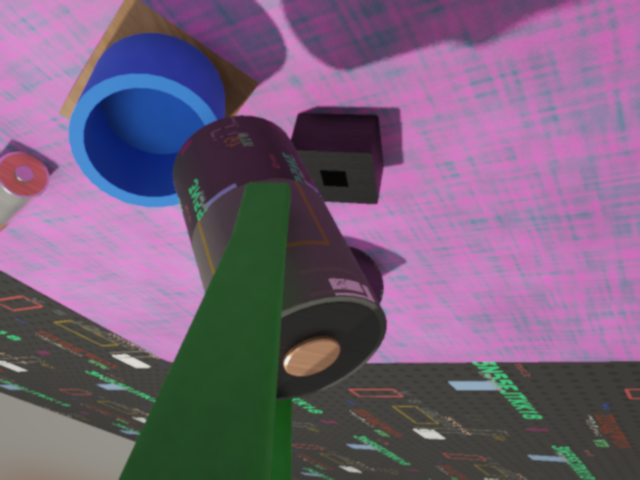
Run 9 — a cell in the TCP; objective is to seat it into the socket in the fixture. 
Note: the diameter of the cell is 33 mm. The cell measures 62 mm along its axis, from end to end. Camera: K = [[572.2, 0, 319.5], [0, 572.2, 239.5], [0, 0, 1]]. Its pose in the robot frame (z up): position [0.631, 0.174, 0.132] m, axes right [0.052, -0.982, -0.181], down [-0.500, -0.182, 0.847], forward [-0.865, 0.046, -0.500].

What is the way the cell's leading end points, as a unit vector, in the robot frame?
[-0.24, 0.49, -0.84]
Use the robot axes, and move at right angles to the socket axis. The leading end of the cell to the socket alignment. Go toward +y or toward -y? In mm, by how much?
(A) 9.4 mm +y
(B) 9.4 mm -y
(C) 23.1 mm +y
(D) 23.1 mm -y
C
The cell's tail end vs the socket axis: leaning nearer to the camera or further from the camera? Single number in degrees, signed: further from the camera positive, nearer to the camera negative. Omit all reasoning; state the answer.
4
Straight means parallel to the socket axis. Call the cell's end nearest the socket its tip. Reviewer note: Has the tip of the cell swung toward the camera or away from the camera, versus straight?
The tip has swung 4° toward the camera.
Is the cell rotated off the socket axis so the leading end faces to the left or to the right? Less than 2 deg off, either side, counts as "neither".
Left
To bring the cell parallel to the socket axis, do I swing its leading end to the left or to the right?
Right
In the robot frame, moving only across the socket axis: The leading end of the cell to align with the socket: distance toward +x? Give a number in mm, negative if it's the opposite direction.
0.6
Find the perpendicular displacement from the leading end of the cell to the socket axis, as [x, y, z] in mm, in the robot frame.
[0.6, 23.1, 6.7]
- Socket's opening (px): (148, 146)
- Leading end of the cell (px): (235, 168)
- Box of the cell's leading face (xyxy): [173, 114, 294, 215]
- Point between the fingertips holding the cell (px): (272, 271)
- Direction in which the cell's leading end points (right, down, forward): [-0.34, -0.68, 0.65]
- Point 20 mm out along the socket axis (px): (139, 184)
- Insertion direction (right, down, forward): [-0.12, -0.61, 0.78]
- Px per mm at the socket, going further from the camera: 3.1
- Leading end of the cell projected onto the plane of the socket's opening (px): (235, 143)
